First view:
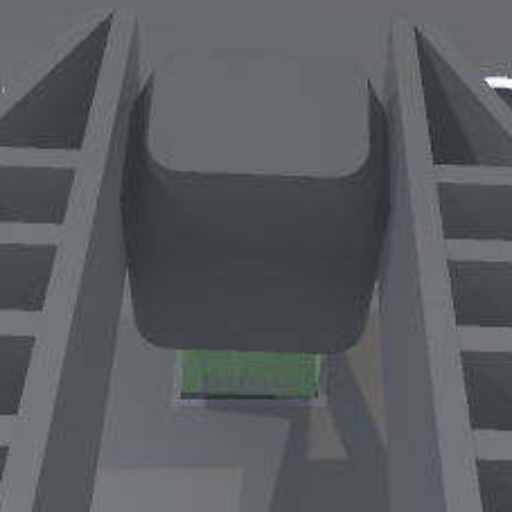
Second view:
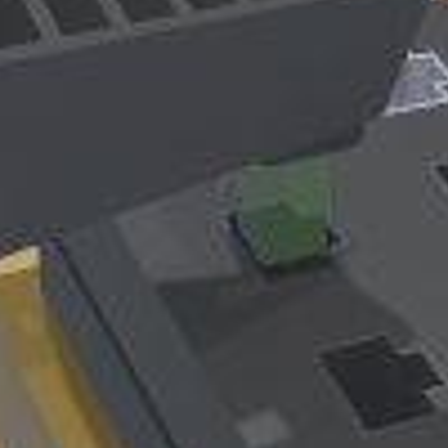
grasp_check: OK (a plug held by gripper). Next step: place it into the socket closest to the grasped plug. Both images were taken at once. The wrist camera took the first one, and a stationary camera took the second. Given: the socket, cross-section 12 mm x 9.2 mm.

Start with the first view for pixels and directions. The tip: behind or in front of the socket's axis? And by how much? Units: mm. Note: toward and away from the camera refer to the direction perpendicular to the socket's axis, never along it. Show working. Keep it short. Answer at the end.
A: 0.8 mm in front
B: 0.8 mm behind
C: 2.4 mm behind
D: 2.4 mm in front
The first view: tip at (248, 357), socket at (250, 360)
The second view: tip at (272, 223), socket at (279, 240)
Let g be the gap along the axis, d the offset away from the first view's camera, and s the offset to the right in the first view
s ≈ -0.1 mm
In the first view it looks 0.2 mm out along the axis: 0.4 g + 0.92 d = 0.2
In the second view it looks 1.7 mm out along the axis: 0.81 g + 0.35 d - 0.47 s = 1.7
Solving: g = 2.4 mm, d = -0.8 mm
Answer: A
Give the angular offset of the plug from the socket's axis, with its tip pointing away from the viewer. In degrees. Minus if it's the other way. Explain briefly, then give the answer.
Tip at (248, 357)
30 mm back along its center line: (257, 180)
If it were straight, that would be at (207, 177)
The difference has a component of 12.7 px toward the viewer
At about 12.66 px/mm, that's 12.7 / 12.66 = 1.0 mm
Its back end leans asin(1.0 / 30) = 2° that way, so its tip points away from the viewer
Answer: +2
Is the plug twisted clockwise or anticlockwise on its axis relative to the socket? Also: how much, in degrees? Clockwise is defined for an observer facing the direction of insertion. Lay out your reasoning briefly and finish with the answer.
Across its tip, its midline runs from (181, 355) to (315, 360)
Matched to the socket, that would run from (181, 355) to (315, 360)
So it's rolled about 0°
Answer: 0°
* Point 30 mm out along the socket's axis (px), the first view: (211, 184)
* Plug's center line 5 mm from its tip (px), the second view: (273, 185)
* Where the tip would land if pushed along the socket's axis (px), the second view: (272, 242)
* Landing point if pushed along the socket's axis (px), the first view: (251, 368)
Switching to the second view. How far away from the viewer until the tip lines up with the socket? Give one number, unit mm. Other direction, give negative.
+0.3
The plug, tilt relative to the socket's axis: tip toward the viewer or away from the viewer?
Away
